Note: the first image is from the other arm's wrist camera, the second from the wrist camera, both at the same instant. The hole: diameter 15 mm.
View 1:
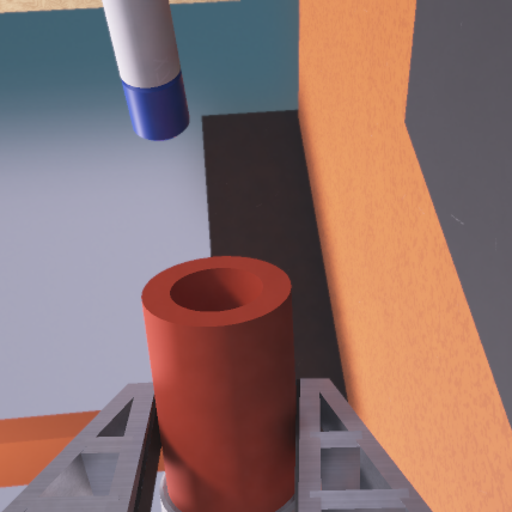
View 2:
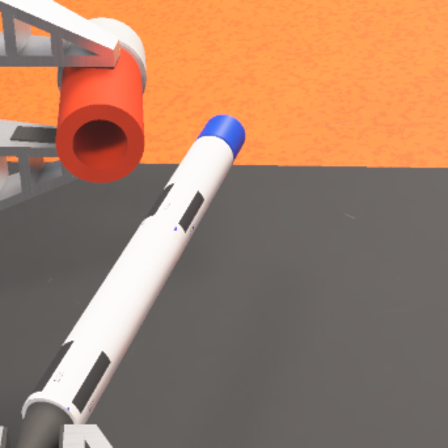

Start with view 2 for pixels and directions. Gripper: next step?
Swing the held pen's rear end 21 degrees to the right, pivoting on its leading end. Shift the held pen 32.5 mm to the left and 9.8 mm further from the camera. Then push it straight in.
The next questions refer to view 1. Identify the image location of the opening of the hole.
[216, 288]
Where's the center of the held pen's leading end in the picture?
[162, 126]
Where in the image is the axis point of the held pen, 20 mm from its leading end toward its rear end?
[142, 31]
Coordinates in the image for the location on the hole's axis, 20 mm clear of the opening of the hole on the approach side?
[205, 171]
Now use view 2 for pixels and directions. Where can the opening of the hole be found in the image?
[100, 144]
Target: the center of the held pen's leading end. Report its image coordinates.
[226, 132]
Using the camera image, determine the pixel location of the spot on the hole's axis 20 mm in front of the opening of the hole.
[99, 183]
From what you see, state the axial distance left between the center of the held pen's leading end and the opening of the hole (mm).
17.2 mm
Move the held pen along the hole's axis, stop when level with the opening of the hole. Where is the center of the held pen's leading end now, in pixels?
[220, 100]
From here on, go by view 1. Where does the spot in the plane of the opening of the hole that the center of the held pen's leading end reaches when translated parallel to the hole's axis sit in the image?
[172, 212]
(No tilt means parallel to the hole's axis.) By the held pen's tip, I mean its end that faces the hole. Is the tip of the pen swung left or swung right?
It's swung right.
